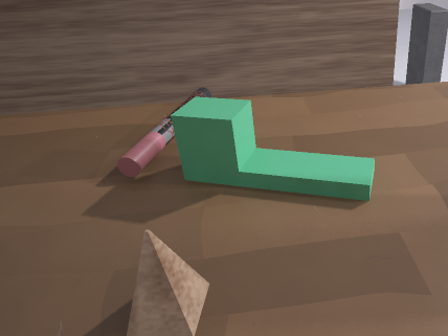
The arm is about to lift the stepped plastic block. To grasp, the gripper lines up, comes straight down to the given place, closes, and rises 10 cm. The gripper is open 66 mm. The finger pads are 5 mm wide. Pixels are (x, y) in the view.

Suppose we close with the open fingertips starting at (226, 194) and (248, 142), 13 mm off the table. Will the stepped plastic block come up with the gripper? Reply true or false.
true
